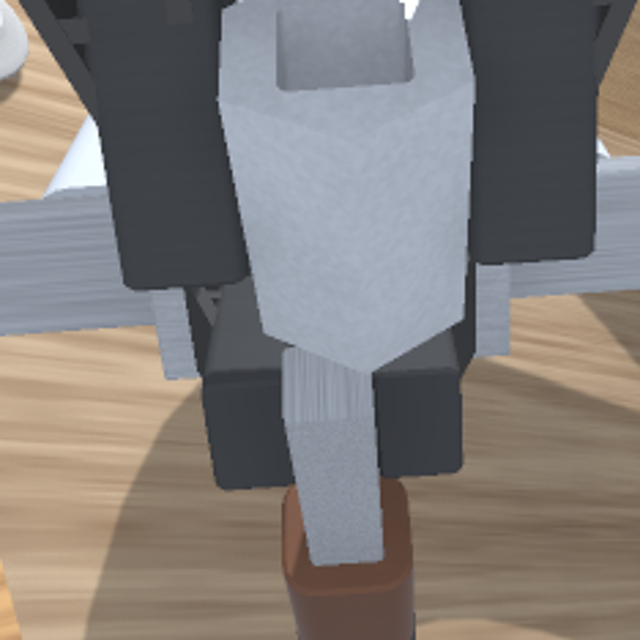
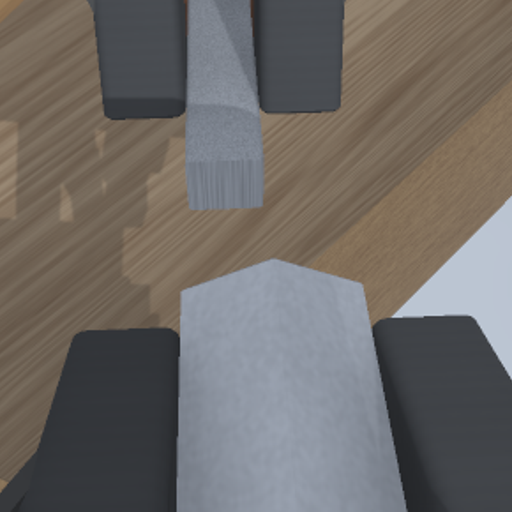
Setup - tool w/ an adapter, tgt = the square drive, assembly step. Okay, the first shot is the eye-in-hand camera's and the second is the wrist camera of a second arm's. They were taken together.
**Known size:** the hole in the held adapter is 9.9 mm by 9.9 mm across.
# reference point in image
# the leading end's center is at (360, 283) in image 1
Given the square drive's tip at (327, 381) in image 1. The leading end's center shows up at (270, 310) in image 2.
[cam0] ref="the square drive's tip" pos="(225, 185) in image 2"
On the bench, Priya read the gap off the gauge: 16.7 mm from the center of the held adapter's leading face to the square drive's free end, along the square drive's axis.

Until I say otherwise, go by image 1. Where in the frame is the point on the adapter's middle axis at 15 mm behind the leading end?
(352, 171)
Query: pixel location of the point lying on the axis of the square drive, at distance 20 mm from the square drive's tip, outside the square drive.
(312, 262)
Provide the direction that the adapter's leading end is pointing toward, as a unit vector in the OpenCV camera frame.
[0.05, 0.65, 0.75]
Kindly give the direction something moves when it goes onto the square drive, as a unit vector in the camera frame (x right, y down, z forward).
[0.05, 0.65, 0.75]
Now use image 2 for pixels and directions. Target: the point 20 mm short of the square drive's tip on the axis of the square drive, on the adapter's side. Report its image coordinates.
(230, 341)
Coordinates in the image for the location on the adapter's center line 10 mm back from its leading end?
(278, 408)
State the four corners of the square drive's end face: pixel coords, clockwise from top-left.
(184, 162), (264, 159), (263, 207), (189, 210)
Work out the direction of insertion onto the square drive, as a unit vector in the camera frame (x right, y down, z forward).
[-0.04, -0.68, 0.73]
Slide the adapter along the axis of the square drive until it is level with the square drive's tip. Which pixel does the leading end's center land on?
(260, 185)
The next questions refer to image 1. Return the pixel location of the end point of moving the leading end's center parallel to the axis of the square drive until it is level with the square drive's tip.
(367, 380)
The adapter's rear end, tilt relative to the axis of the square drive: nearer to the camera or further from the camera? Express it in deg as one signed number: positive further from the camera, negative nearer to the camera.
0
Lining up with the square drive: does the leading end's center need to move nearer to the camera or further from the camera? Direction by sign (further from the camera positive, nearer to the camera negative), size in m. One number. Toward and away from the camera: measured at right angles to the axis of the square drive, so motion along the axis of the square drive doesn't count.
0.0004
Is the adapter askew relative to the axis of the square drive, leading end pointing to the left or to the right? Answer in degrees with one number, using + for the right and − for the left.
0
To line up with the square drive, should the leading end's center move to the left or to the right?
Left
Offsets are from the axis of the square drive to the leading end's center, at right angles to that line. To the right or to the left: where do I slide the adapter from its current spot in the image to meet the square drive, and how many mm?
To the left, 4.3 mm
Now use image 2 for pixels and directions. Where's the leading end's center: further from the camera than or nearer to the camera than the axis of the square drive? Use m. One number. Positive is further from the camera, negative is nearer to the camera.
0.0004
